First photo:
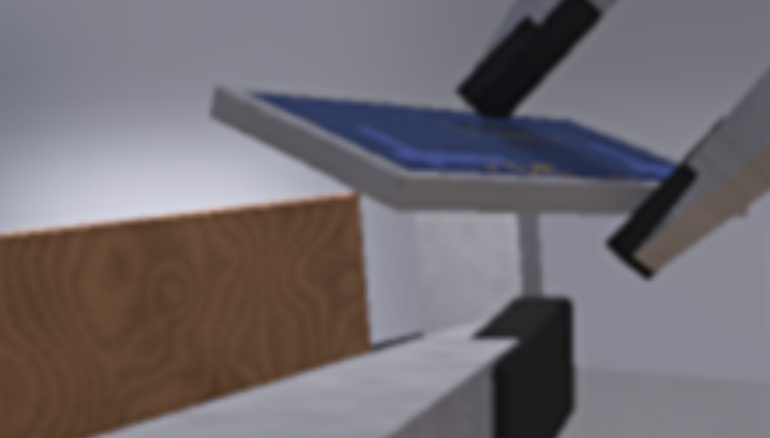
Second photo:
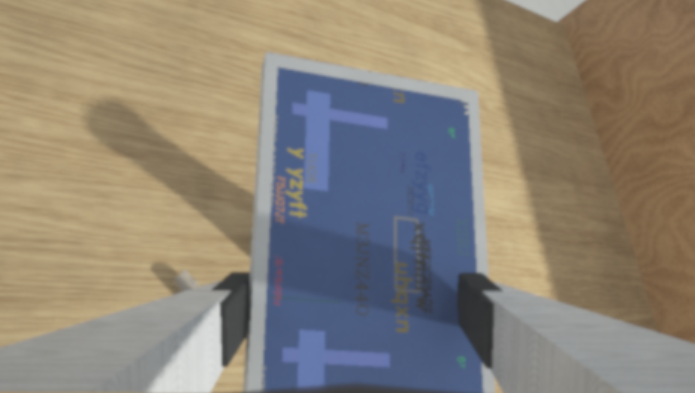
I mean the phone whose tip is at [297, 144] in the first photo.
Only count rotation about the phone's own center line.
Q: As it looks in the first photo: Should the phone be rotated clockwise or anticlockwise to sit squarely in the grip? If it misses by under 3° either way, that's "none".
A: clockwise
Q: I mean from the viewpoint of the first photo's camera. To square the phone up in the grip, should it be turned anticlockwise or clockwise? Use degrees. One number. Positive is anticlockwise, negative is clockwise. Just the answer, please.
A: -18
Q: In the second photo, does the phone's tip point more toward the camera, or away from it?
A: away
